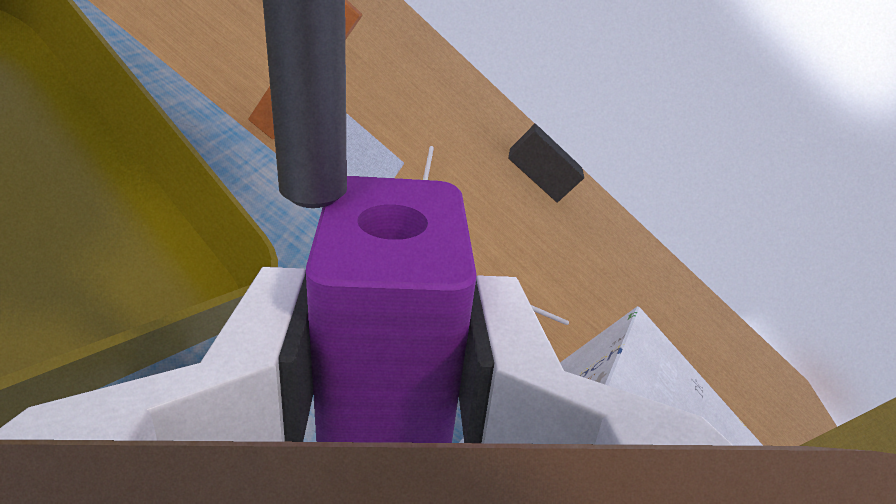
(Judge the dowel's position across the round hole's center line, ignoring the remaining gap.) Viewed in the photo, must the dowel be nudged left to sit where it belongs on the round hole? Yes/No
No

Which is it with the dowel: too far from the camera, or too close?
Too far from the camera, 6.8 mm.

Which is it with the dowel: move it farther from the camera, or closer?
Move it closer to the camera, 6.8 mm.

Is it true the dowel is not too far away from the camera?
No
